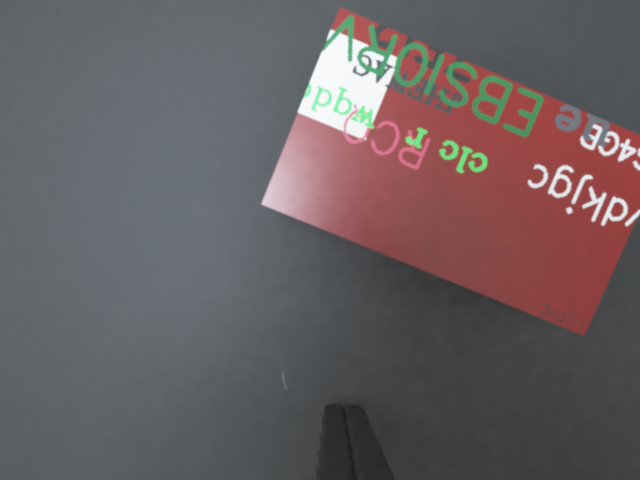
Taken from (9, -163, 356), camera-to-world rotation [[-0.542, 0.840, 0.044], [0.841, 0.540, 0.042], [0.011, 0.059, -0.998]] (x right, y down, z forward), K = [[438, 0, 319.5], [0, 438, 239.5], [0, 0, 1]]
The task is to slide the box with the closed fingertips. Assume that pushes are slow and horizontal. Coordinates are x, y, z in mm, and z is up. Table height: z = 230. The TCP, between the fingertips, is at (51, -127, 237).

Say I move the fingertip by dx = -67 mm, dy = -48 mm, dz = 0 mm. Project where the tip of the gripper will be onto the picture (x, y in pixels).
(328, 112)

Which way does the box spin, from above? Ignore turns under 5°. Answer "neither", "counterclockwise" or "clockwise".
clockwise
